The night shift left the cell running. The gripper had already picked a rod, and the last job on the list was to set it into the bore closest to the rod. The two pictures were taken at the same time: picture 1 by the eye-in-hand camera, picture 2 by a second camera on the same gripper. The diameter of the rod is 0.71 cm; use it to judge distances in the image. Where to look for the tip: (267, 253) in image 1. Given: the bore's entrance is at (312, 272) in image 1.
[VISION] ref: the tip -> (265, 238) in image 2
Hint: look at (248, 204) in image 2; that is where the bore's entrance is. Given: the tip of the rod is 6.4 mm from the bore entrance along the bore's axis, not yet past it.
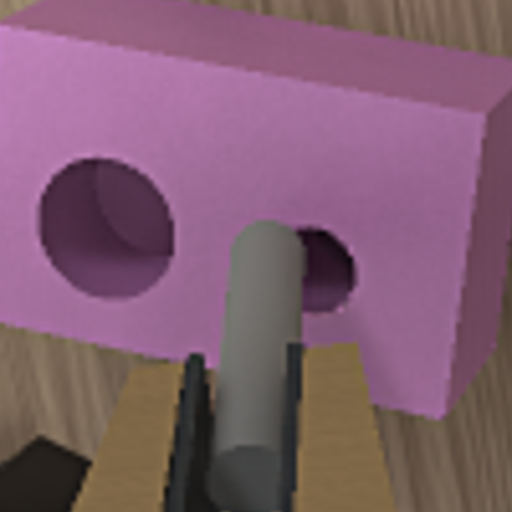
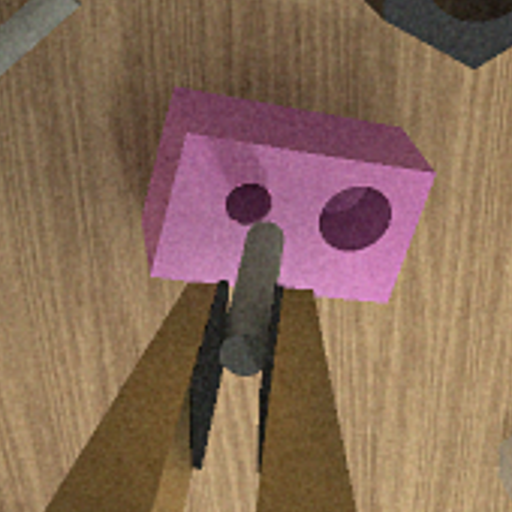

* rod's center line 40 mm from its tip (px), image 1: (252, 456)
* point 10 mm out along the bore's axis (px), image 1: (280, 303)
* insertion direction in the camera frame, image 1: [0.32, -0.37, 0.87]
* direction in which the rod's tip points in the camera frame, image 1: [0.03, -0.50, 0.87]
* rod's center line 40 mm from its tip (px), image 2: (246, 341)
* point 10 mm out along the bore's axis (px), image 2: (258, 231)
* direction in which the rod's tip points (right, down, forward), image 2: [-0.01, -0.20, 0.98]
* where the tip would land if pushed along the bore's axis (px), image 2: (258, 221)
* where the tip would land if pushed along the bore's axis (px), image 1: (288, 235)
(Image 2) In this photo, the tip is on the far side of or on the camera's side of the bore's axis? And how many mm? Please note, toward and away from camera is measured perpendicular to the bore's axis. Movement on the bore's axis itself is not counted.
far side, 4.4 mm
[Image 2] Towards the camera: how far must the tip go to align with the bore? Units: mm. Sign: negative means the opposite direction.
4.4
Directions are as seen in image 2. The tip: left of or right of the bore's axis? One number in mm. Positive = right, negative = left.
0.7
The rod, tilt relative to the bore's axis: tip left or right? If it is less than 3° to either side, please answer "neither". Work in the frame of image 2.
right
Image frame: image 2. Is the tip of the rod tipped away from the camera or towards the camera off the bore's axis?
away
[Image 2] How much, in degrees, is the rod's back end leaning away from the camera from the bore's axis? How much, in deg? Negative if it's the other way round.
-14
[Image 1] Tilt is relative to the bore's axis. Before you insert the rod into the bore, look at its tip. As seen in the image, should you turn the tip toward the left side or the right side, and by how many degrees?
The right side, 17 degrees
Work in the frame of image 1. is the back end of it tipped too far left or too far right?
right
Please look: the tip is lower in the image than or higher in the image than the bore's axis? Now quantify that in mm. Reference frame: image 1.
higher, 3.6 mm
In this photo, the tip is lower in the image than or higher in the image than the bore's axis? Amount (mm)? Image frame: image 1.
higher, 3.6 mm
